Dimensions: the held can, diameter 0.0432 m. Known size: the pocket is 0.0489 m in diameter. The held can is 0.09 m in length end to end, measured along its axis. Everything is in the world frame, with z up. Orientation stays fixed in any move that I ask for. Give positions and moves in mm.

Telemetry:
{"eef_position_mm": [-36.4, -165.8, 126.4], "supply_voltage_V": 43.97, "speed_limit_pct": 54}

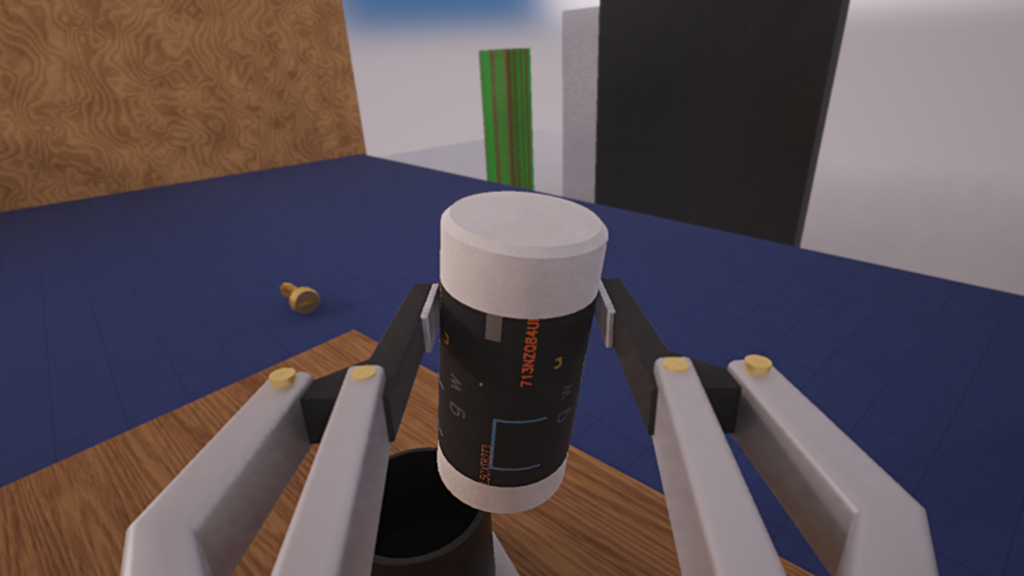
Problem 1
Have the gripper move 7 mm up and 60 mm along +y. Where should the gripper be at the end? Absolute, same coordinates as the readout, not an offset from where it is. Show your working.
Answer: Now at [-36.4, -165.8, 126.4]
Move by [0.0, 60.0, 7.0]
x: -36.4 + 0.0 = -36.4
y: -165.8 + 60.0 = -105.8
z: 126.4 + 7.0 = 133.4
Answer: [-36.4, -105.8, 133.4]
